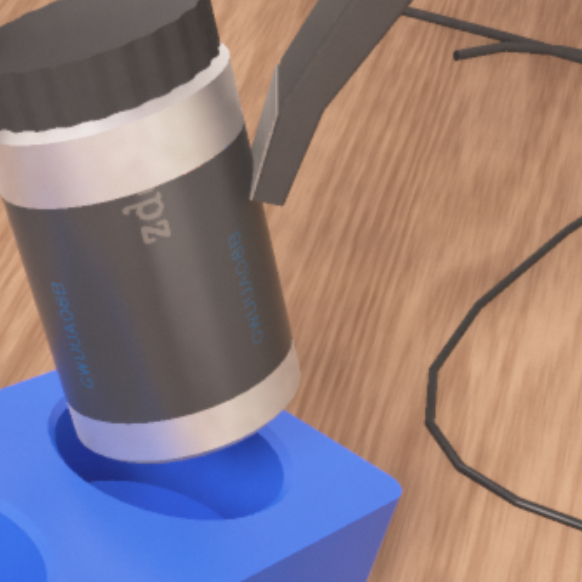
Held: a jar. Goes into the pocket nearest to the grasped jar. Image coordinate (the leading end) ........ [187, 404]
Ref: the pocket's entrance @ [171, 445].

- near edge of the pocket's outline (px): [153, 507]
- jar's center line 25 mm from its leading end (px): [162, 309]
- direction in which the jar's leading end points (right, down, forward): [0.30, 0.80, 0.52]
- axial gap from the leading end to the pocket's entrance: 15.2 mm
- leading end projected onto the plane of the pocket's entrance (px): [172, 458]

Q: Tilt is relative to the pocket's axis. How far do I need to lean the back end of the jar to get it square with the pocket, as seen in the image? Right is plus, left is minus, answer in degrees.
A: 27°

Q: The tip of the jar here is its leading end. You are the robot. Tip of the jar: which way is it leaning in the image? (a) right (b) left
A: a

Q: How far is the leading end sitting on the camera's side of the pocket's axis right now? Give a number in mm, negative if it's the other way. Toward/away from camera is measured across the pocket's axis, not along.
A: 5.8

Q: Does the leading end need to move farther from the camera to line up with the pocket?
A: yes
